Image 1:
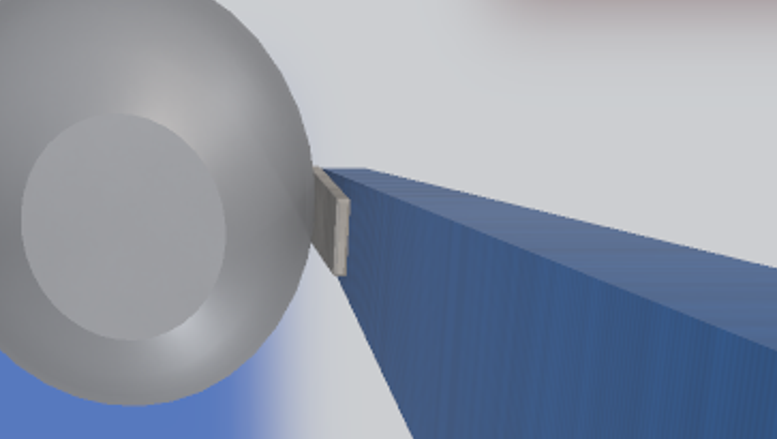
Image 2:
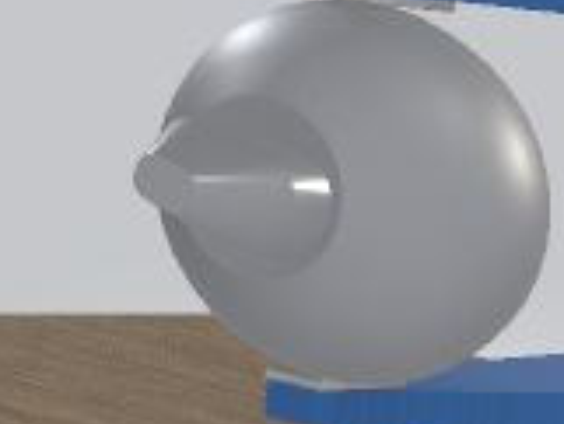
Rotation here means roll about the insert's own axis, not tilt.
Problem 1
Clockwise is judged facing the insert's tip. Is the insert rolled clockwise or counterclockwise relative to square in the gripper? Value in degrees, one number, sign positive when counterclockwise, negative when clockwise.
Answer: -14.5
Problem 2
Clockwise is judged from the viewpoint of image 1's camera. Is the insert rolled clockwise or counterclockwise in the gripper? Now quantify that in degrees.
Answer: Counterclockwise, 14.5°
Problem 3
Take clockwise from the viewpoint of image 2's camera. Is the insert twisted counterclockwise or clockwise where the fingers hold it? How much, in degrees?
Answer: Clockwise, 14.5°
